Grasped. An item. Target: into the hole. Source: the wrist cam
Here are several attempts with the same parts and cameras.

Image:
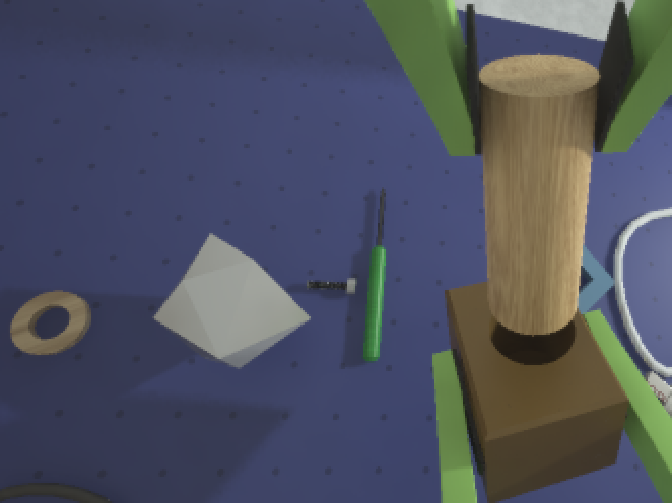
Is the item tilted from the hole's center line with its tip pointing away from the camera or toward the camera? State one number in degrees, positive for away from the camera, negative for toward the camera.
0

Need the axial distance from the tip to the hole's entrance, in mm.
15.0 mm

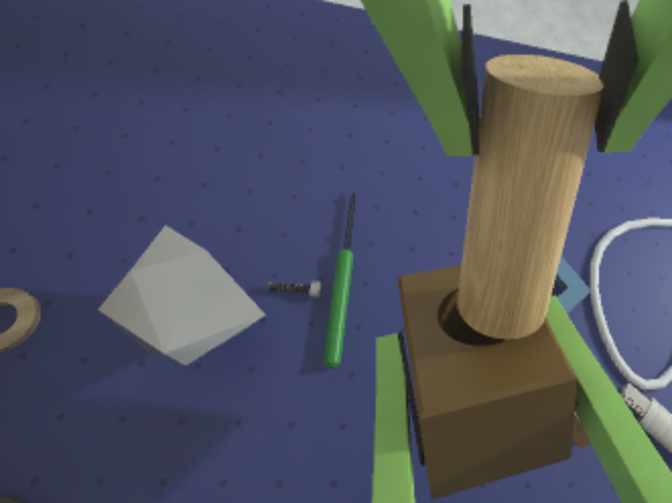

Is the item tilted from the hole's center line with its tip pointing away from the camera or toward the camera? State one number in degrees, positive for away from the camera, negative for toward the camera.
3

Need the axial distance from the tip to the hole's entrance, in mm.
4.7 mm

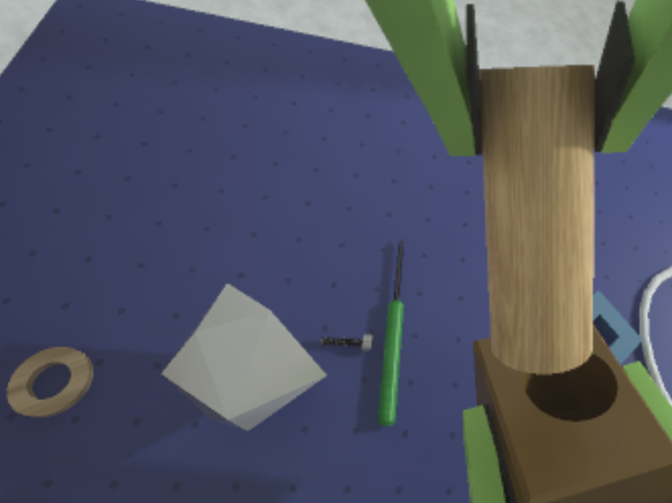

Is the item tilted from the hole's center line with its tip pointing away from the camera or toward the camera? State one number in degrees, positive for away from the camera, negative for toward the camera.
-12

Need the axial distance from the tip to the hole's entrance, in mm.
24.4 mm

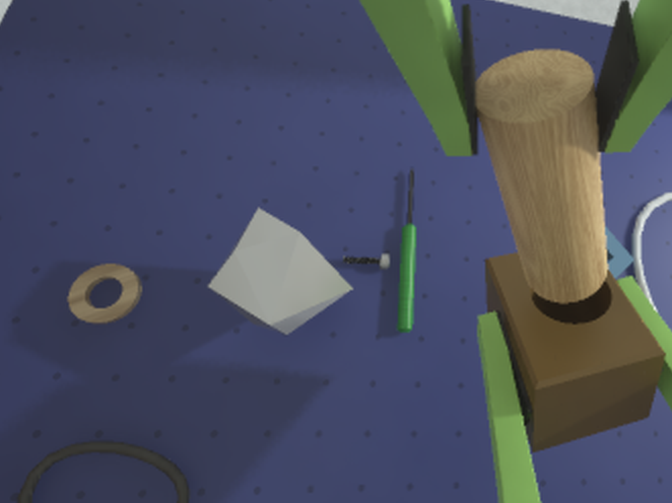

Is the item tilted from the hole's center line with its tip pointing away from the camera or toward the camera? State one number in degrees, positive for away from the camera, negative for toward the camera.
14

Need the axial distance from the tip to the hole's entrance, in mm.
15.6 mm

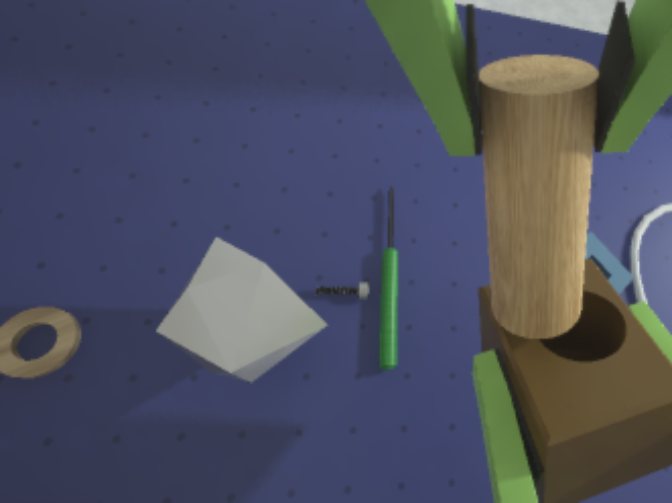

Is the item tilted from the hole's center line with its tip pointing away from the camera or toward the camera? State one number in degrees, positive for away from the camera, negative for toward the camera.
-1

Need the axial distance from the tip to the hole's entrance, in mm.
4.6 mm

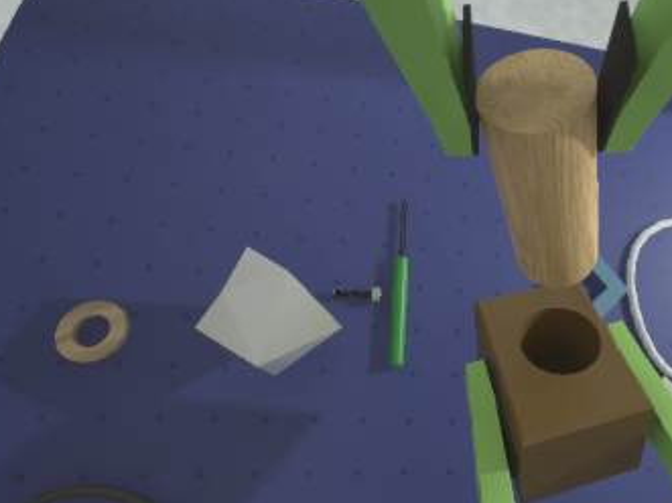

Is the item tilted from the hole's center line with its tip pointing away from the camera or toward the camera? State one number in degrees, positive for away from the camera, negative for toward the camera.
20

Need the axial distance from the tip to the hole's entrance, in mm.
30.8 mm

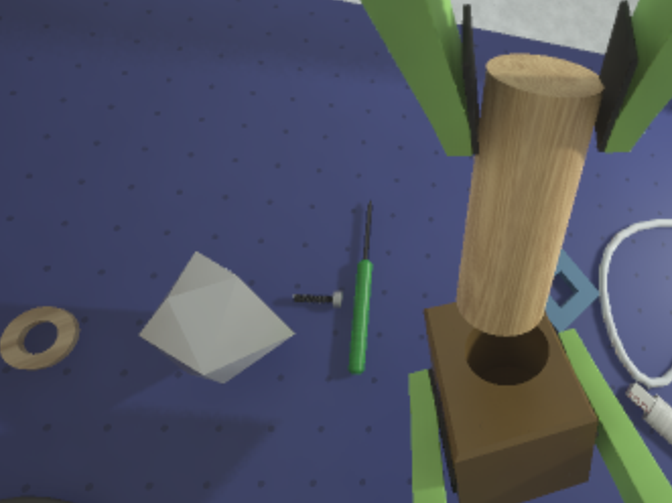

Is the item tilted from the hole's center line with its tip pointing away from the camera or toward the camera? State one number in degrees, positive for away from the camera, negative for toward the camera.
-1

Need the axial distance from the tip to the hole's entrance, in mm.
25.1 mm

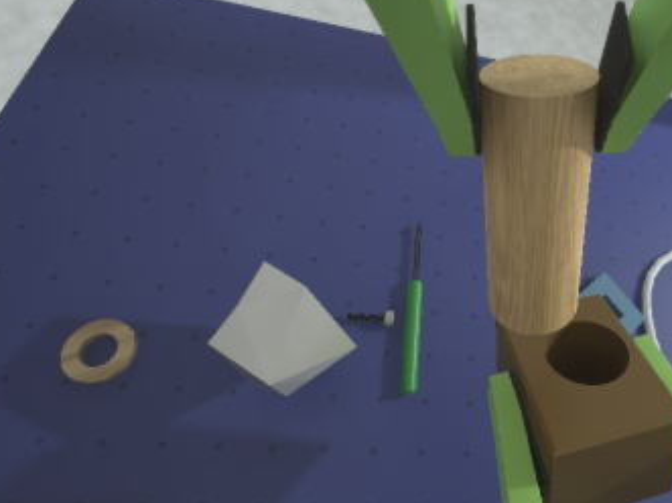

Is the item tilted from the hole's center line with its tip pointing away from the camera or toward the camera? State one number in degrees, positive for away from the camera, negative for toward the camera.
6

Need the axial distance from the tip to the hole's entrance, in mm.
26.7 mm
